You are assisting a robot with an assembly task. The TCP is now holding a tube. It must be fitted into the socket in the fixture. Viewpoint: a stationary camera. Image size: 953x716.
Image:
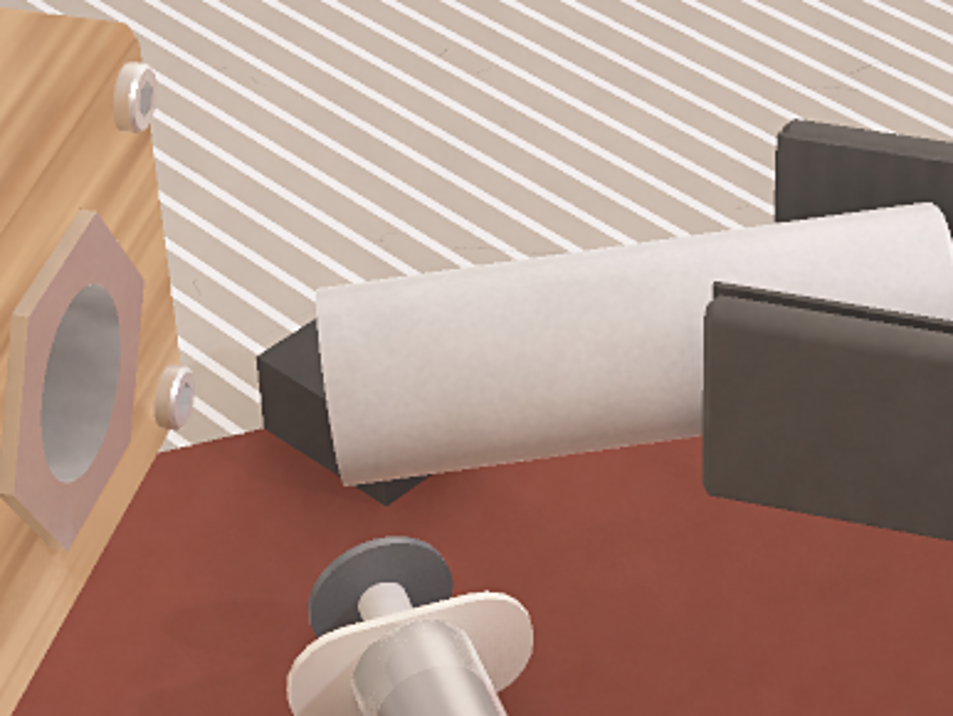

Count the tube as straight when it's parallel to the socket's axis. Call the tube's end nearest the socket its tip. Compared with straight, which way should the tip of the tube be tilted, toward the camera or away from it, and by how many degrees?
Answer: Away from the camera, 12.7°
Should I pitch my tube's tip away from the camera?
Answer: Yes.
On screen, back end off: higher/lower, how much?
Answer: Higher, 16.8°
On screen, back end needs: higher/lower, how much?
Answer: Lower, 16.8°
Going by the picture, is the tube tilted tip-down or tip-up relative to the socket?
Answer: tip-down
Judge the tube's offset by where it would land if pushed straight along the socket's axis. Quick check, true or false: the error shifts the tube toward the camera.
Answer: False
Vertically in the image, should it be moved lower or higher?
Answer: Lower
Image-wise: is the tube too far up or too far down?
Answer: Too far up
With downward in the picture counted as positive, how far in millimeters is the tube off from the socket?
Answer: -3 mm
